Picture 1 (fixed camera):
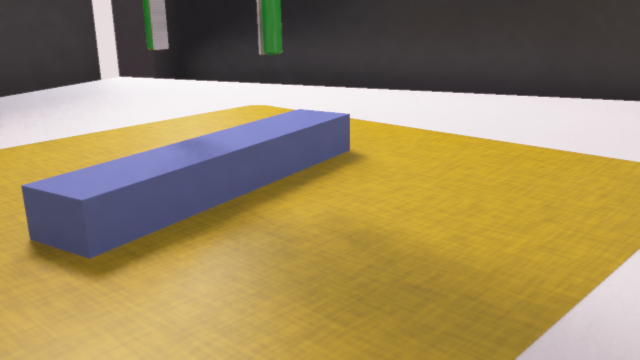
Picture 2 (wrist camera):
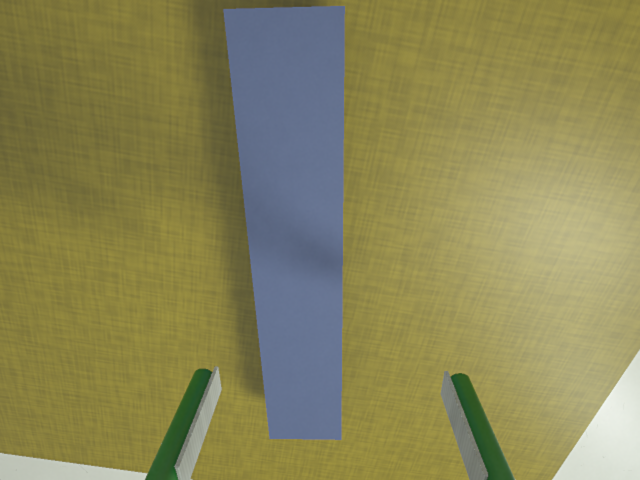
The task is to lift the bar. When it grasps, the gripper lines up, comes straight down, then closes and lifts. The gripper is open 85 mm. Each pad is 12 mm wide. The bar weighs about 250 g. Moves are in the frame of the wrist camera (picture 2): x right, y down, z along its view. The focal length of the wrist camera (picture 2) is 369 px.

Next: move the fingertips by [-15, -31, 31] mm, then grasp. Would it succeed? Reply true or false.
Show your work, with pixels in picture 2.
Open fingertips: [206, 286] and [388, 288]
Their height above the table: 38 mm
Way in: clear.
Between the pads: nothing. They close 11 mm short of it.
Answer: false

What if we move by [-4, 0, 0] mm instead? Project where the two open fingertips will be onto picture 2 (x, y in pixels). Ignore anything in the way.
[210, 377] and [432, 382]

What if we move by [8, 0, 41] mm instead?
[258, 347] and [431, 350]

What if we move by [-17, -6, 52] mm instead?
[214, 329] and [376, 331]

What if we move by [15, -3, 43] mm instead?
[273, 340] and [443, 343]

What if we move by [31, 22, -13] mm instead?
[297, 455] and [544, 461]

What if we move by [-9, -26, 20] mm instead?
[213, 301] and [407, 303]

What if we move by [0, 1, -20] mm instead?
[203, 402] and [462, 408]

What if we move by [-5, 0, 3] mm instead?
[210, 374] and [427, 379]
